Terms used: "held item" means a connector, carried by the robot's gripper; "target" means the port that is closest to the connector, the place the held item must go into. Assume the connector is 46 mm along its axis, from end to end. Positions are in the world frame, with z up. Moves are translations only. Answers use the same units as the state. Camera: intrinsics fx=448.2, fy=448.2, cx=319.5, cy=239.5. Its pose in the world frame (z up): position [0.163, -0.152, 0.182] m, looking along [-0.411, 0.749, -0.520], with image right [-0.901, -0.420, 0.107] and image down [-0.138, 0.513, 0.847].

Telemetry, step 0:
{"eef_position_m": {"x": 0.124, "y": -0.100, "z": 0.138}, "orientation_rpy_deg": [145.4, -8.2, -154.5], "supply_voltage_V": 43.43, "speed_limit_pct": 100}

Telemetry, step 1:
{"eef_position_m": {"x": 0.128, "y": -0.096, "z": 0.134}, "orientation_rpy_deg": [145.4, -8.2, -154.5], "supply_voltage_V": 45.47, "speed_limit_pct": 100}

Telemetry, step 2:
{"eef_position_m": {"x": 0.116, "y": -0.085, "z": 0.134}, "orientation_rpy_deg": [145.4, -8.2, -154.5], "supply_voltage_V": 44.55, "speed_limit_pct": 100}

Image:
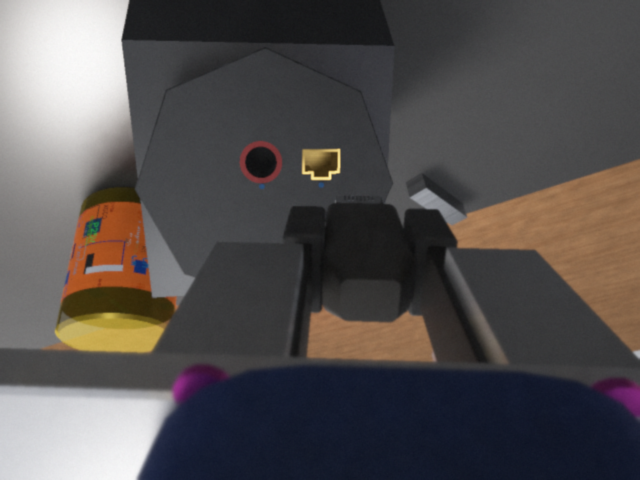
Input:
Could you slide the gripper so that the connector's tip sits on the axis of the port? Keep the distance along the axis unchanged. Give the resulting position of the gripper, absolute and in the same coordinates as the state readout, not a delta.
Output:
{"x": 0.119, "y": -0.088, "z": 0.131}
